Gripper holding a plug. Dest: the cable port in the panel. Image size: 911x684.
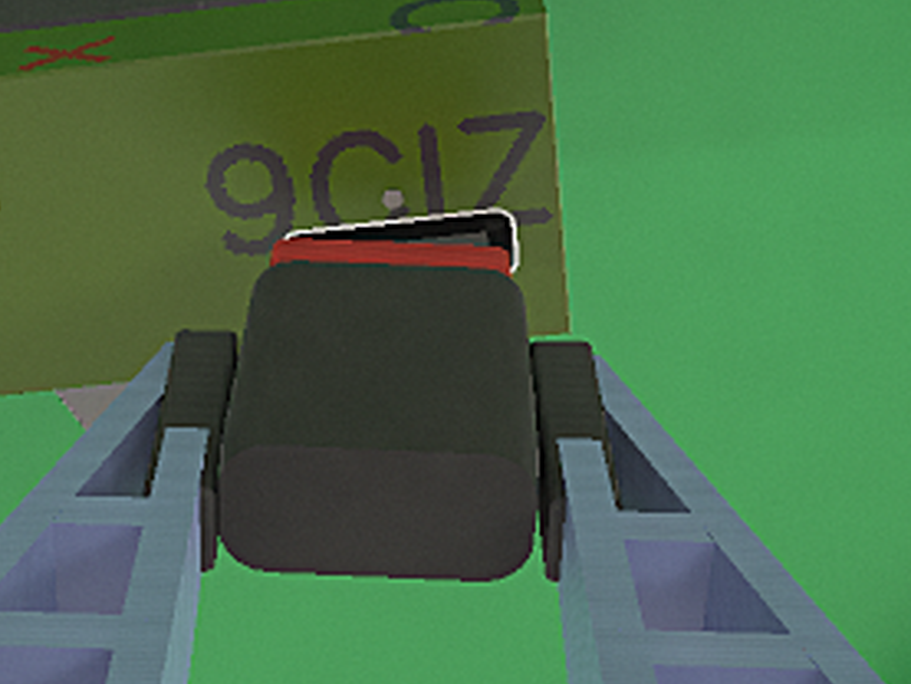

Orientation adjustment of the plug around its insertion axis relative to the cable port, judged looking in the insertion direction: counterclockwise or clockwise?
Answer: counterclockwise
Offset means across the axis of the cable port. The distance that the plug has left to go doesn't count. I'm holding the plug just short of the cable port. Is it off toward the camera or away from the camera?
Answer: It's off toward the camera.
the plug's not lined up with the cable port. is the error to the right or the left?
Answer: to the left
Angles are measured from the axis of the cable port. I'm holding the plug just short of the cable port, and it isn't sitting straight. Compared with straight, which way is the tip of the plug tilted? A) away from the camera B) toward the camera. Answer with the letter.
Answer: A
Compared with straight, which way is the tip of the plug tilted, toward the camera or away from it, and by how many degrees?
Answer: Away from the camera, 3.3°
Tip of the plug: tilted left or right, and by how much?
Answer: Right by 3.3°
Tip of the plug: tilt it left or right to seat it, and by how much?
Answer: Left by 3.3°
